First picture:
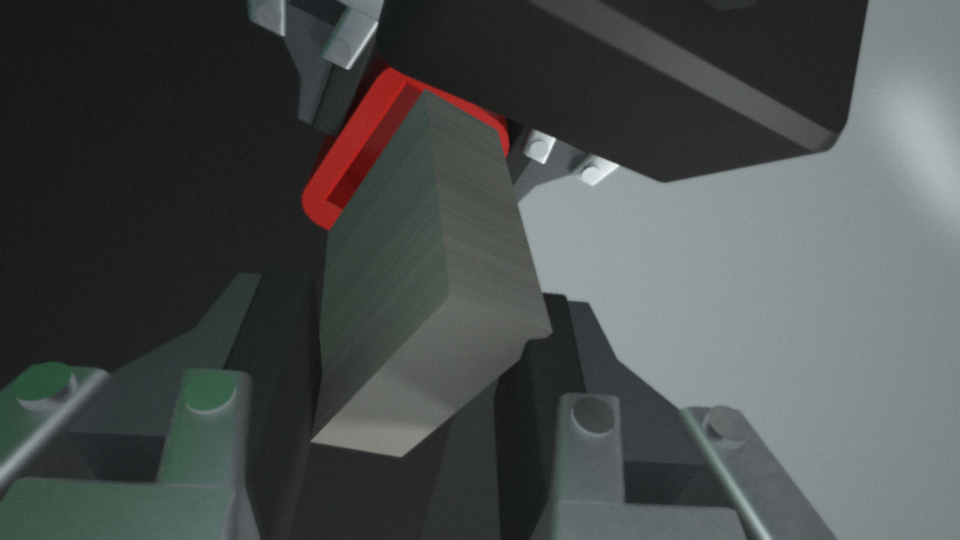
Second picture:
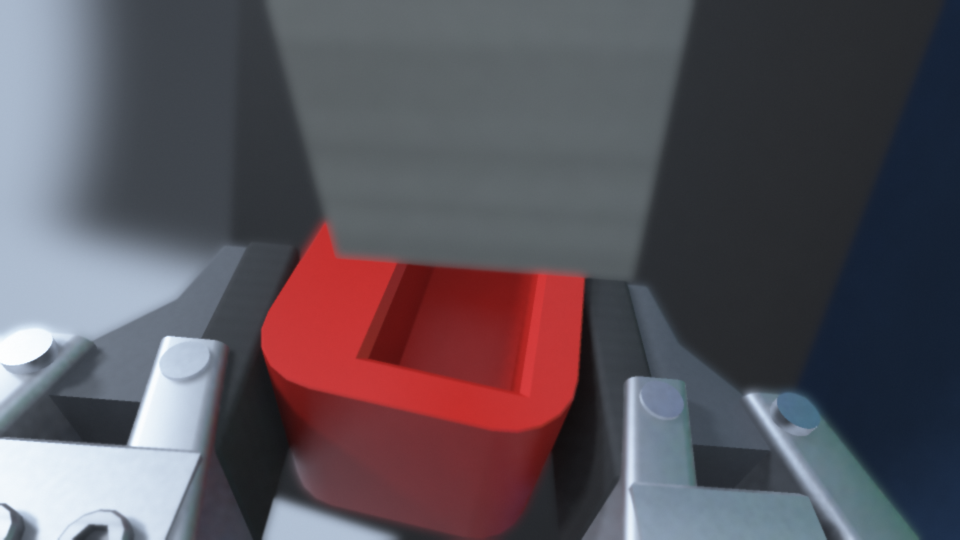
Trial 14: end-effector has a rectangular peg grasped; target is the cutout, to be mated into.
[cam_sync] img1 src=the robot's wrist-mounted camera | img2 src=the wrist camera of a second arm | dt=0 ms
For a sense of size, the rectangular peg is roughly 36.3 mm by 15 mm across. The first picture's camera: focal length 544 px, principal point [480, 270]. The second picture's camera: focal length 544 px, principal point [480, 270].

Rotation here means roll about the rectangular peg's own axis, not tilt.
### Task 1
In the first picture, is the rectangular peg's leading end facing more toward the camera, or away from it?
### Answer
away
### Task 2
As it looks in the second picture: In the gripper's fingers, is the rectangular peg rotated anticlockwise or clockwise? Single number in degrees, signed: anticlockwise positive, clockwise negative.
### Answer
-28
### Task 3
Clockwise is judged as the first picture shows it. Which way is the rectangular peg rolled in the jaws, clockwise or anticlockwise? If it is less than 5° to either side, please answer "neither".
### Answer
clockwise
